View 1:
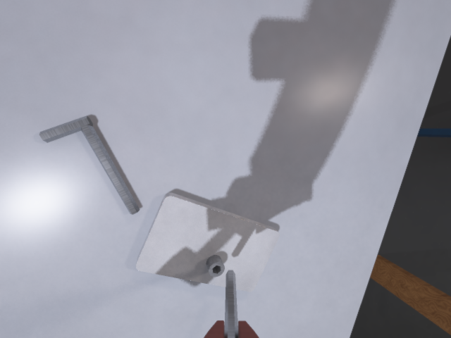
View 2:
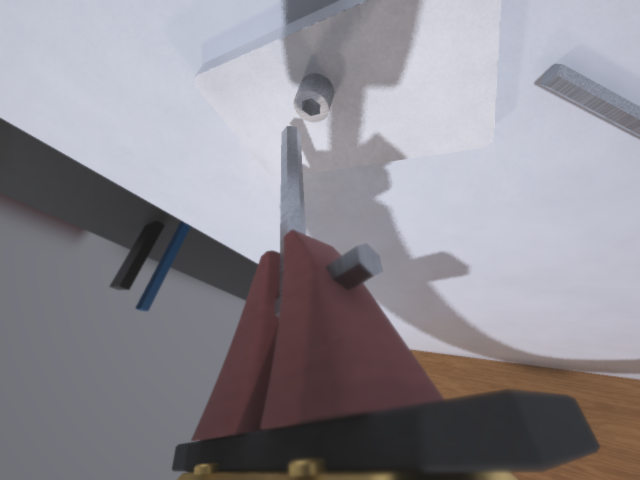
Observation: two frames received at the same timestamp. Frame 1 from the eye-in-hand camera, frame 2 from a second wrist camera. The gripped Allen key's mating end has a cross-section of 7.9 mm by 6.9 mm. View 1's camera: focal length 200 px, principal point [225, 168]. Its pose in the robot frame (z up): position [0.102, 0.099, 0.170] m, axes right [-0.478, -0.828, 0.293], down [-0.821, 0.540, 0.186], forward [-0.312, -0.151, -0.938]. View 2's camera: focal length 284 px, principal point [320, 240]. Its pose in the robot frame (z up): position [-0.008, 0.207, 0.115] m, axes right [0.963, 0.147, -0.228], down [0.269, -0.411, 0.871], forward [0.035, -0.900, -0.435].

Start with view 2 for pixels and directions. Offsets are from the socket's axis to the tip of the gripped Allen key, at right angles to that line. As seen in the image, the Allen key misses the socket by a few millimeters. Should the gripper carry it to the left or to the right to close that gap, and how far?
To the right, 3.9 mm

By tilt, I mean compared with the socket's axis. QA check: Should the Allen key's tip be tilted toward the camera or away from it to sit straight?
The tip should be tilted 15° toward the camera.

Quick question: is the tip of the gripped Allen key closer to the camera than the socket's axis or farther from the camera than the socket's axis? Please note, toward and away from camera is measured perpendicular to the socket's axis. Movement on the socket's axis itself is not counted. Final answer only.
farther

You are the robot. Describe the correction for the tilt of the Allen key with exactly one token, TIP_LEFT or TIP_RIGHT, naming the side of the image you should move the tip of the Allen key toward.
TIP_RIGHT
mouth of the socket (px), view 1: [216, 269]
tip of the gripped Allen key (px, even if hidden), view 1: [230, 273]
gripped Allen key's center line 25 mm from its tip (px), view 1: [230, 294]
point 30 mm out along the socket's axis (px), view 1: [227, 296]
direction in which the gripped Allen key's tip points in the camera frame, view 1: [0.02, -0.07, 1.00]
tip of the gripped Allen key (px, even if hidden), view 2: [291, 133]
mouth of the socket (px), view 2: [311, 107]
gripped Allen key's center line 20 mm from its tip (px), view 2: [291, 164]
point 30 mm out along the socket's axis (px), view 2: [290, 164]
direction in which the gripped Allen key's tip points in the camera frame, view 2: [-0.07, -0.81, 0.58]
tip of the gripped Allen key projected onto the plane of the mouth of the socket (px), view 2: [296, 120]
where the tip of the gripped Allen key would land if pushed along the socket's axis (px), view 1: [227, 267]

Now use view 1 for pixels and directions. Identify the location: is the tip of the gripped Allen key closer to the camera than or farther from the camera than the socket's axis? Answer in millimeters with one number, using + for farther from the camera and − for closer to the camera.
4.0

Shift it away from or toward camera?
Toward

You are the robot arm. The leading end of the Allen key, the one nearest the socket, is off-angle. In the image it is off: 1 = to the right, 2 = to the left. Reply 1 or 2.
1

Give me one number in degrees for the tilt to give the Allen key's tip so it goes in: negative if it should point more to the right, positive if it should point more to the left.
+14°
